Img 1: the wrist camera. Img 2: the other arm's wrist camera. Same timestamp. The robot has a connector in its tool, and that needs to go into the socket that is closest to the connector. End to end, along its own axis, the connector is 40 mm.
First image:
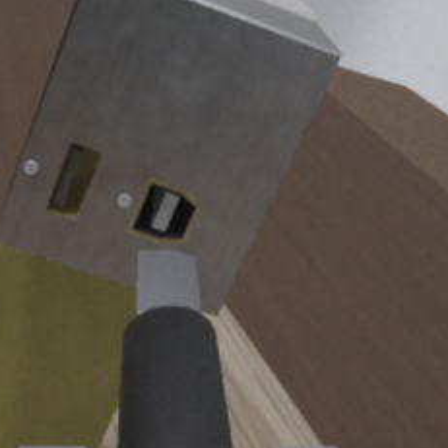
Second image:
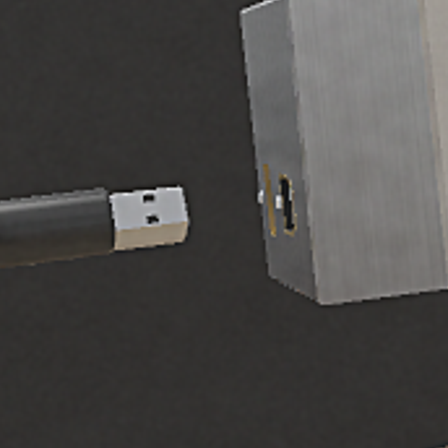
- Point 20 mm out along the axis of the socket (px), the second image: (167, 220)
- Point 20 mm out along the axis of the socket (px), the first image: (162, 295)
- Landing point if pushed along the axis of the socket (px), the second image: (287, 198)
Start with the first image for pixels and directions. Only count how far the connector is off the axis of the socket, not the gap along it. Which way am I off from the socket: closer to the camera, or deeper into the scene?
Closer to the camera.
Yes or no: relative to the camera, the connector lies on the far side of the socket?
No
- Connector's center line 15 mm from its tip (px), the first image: (170, 360)
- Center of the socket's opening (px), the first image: (165, 214)
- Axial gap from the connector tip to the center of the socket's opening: 17.3 mm
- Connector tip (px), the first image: (166, 275)
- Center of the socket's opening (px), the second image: (288, 205)
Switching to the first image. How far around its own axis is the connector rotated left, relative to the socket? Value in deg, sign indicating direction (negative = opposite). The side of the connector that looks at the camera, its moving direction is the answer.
21
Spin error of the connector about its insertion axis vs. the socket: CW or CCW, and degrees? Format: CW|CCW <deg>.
CCW 21
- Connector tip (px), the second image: (182, 211)
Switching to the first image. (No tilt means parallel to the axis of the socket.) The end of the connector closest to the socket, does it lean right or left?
It leans left.
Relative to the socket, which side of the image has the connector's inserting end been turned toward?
Left
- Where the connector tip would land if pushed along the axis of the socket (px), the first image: (168, 208)
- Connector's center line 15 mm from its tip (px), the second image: (90, 223)
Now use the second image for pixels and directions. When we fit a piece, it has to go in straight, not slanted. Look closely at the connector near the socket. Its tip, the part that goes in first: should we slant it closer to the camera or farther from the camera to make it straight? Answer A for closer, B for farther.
A
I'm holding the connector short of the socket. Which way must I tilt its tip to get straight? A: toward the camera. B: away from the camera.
A
